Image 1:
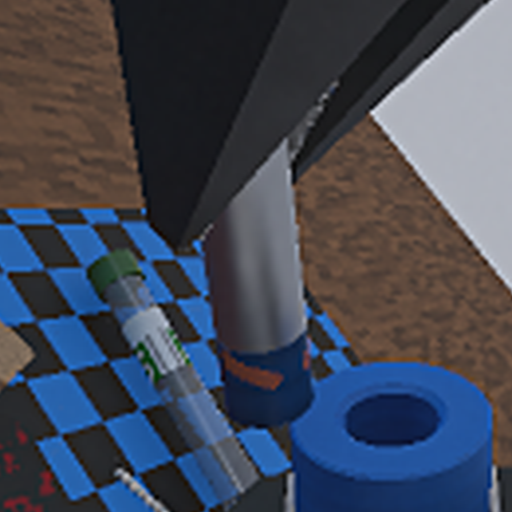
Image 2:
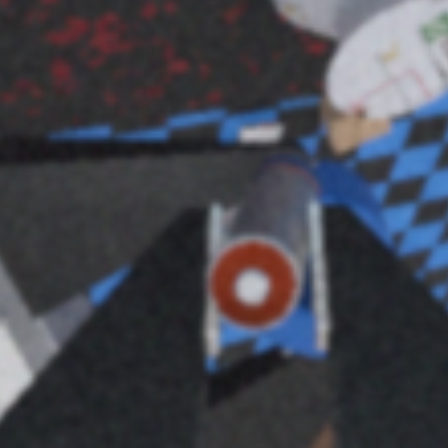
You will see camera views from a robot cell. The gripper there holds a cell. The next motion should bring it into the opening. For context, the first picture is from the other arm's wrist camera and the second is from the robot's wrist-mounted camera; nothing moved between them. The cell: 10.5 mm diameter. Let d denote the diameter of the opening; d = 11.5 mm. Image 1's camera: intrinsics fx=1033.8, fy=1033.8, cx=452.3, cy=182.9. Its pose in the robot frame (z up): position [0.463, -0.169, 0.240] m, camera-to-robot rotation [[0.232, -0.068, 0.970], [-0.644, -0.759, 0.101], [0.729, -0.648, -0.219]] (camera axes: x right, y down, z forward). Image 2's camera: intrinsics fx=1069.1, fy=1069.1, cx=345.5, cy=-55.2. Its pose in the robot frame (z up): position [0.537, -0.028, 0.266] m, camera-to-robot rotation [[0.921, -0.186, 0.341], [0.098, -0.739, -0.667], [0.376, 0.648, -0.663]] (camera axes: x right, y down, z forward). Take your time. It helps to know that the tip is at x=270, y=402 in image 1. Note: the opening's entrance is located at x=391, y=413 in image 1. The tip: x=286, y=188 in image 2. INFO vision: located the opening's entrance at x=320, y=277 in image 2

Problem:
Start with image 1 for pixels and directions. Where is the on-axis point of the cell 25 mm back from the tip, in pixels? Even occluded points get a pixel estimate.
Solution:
x=246, y=217
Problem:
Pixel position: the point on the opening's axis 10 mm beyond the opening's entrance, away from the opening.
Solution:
x=390, y=339
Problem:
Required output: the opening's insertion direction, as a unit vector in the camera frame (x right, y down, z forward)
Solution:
[-0.01, 0.93, 0.37]
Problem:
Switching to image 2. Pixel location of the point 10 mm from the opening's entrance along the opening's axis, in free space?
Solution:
x=322, y=300
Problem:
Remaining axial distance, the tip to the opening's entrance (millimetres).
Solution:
0.5 mm
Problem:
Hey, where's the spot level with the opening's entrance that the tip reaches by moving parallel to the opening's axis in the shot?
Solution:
x=286, y=187
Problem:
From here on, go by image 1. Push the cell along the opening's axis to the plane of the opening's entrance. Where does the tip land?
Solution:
x=270, y=406
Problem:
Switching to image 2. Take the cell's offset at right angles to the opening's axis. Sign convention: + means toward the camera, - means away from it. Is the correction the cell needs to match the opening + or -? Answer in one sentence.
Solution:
The correction is -.
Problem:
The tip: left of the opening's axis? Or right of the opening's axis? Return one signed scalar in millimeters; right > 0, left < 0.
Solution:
-4.3
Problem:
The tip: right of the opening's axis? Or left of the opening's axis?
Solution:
Left
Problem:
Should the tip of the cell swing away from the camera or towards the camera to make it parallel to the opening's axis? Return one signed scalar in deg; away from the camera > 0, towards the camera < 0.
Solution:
0
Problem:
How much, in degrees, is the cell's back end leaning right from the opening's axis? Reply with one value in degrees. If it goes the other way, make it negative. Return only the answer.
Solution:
-5
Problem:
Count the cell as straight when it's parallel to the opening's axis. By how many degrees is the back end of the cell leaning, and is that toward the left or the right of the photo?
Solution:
5°, toward the left.
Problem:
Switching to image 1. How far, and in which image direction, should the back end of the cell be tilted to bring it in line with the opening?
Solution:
3° to the right
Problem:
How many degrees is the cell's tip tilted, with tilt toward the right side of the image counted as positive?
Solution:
3°
